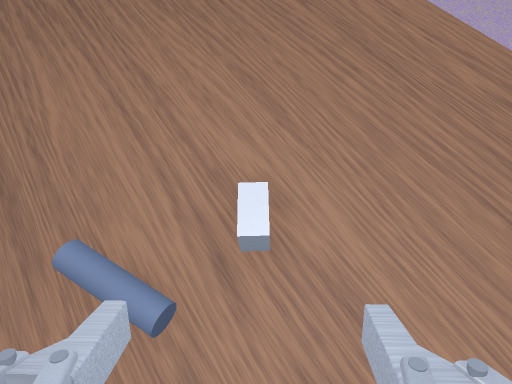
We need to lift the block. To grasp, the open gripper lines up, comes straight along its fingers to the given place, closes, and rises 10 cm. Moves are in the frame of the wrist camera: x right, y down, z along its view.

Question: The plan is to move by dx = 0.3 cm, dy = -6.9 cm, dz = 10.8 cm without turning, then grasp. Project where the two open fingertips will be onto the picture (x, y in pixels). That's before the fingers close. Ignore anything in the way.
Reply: (193, 160) and (315, 159)

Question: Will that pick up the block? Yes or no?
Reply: No
